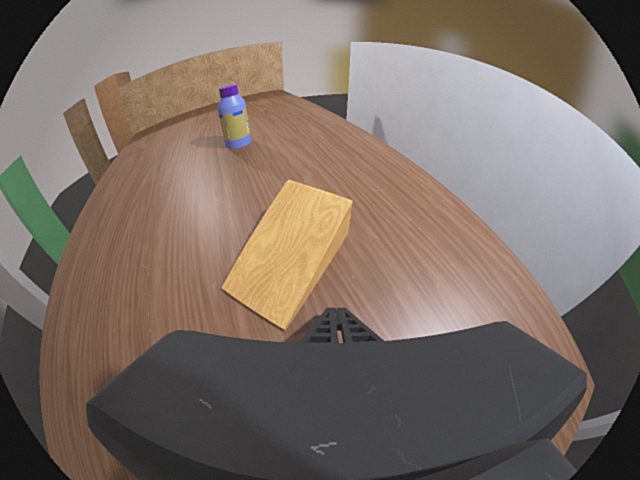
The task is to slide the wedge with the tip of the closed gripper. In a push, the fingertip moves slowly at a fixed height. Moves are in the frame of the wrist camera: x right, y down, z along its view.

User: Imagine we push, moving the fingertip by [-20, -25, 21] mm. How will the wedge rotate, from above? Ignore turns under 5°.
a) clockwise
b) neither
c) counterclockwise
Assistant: a
